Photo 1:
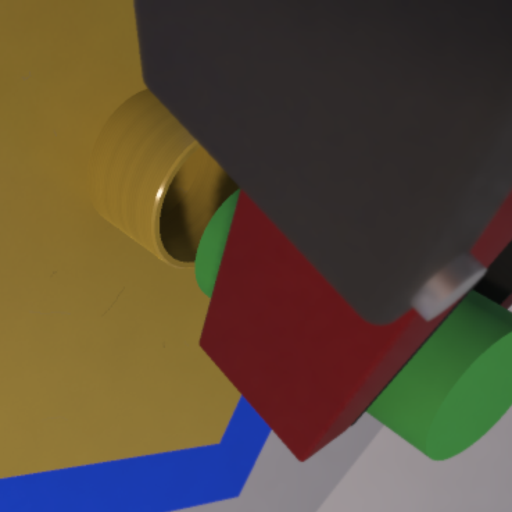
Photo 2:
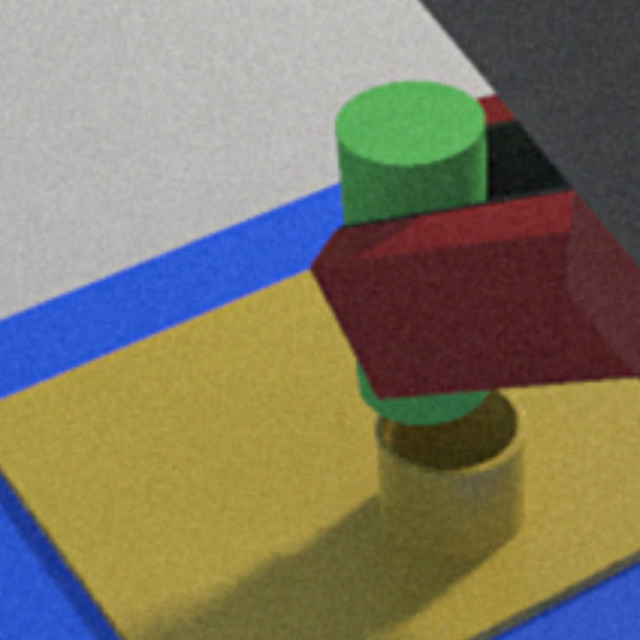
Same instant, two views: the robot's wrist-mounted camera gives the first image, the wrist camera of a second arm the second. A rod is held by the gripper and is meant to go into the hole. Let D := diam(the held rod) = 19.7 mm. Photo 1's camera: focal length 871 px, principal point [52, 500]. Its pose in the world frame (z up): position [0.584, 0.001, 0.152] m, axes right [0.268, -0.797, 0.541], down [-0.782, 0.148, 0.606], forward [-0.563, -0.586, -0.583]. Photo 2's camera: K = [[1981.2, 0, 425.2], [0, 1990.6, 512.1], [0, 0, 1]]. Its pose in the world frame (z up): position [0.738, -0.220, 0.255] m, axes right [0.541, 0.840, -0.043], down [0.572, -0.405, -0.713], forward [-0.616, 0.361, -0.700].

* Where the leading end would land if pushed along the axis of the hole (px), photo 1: [213, 221]
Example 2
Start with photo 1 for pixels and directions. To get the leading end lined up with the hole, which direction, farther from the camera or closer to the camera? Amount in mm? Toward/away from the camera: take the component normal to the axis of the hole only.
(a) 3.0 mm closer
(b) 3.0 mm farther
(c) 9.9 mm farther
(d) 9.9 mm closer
a
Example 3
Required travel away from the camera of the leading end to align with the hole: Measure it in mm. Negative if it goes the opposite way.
-3.0
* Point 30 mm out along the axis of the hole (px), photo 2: [442, 261]
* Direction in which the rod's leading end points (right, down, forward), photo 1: [-0.54, -0.61, 0.58]
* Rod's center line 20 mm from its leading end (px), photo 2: [418, 270]
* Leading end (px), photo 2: [424, 379]
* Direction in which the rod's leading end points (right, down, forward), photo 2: [0.04, 0.71, 0.70]
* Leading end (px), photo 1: [245, 241]
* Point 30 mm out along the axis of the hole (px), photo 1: [354, 291]
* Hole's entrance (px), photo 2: [450, 423]
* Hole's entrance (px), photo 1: [211, 201]
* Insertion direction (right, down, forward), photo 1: [-0.54, -0.61, 0.58]
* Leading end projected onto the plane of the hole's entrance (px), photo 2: [426, 418]
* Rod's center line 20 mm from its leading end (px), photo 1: [340, 302]
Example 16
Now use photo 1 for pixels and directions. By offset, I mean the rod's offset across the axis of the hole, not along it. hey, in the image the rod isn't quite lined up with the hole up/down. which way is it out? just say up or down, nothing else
down
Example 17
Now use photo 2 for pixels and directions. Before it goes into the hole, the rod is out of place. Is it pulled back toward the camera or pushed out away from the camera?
Pushed out
